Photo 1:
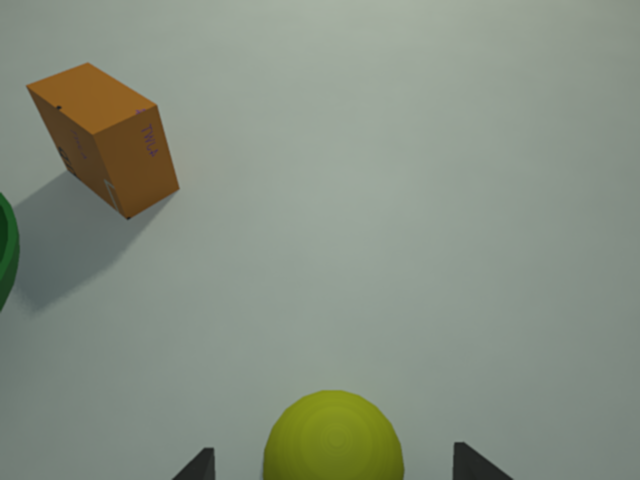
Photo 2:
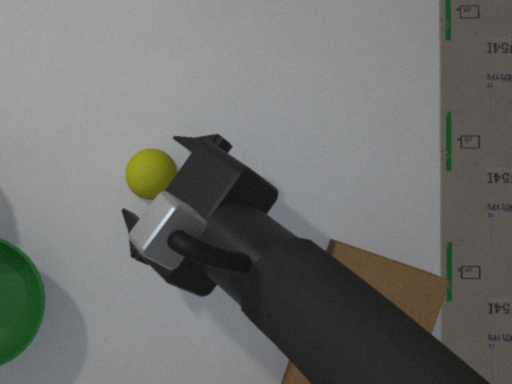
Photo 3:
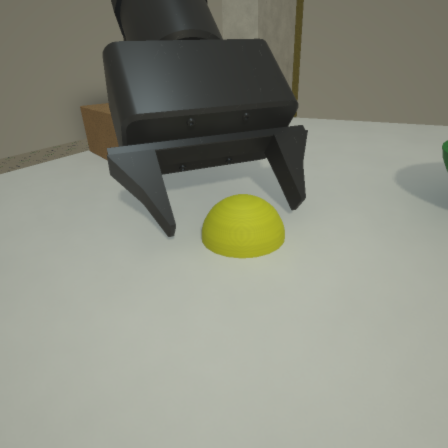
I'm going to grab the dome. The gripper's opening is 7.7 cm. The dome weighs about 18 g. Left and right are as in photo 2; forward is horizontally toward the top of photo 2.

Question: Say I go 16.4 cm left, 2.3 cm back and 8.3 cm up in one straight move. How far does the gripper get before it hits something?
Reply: All the way
